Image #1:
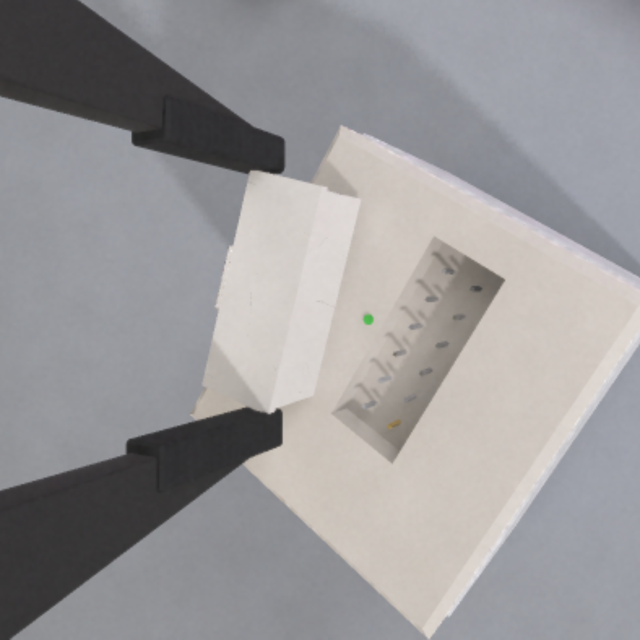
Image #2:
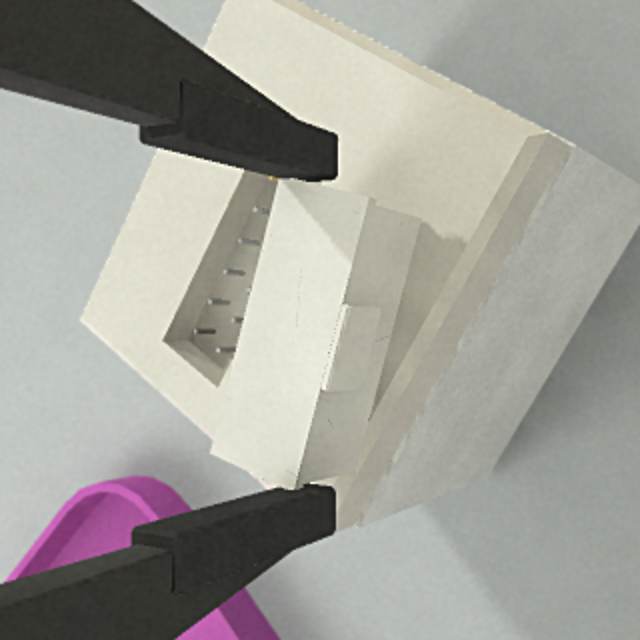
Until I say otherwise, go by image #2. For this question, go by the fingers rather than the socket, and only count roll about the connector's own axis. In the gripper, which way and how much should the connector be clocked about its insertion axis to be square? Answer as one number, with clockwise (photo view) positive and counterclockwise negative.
-16°
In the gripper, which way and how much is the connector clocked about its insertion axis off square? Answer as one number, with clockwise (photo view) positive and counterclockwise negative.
16°
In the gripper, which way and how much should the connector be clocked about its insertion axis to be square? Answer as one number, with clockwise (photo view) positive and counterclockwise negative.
-16°
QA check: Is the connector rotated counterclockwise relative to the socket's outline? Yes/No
Yes
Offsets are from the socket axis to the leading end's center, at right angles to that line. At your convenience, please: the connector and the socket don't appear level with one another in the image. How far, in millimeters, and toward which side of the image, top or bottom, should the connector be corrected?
Toward the top, 9.9 mm
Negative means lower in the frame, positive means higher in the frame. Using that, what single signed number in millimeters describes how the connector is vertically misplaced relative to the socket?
-9.9 mm
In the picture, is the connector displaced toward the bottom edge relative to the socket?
Yes
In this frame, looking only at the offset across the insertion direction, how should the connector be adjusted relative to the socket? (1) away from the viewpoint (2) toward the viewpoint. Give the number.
1
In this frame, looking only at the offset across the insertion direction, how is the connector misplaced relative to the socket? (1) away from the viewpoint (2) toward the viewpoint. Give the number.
2
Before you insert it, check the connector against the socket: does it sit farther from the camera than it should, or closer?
Closer
